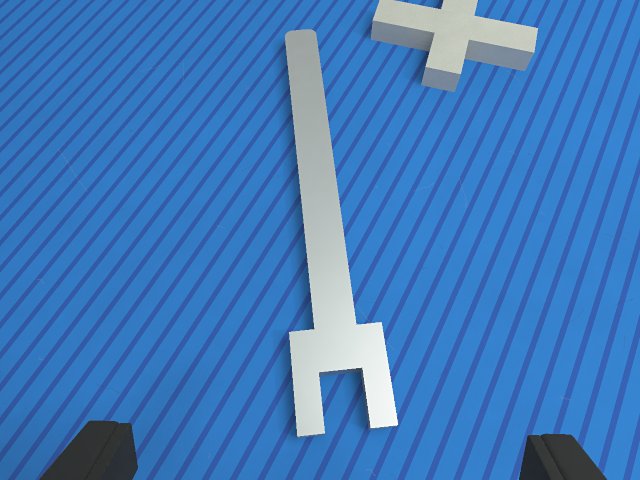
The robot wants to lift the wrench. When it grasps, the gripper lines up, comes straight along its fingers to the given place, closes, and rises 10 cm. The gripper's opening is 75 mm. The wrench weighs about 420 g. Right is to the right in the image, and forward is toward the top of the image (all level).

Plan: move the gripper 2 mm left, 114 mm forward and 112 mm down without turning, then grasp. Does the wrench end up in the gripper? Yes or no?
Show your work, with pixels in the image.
Open fingertips: [247, 206] and [397, 208]
Their height above the table: 9 mm
Way in: clear.
The fingers overlap it by 8 mm from their tips.
Width at the pads: 19 mm
Once gripped, the pads press on it about 10° from head-on.
Weight: about 420 g
Center of mass: [321, 215]
The pads can hold that.
Answer: Yes

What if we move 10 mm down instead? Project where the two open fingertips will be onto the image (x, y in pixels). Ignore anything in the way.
[152, 446] and [505, 457]

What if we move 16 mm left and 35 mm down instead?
[121, 449] and [408, 458]

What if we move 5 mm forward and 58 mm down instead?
[205, 434] and [450, 441]
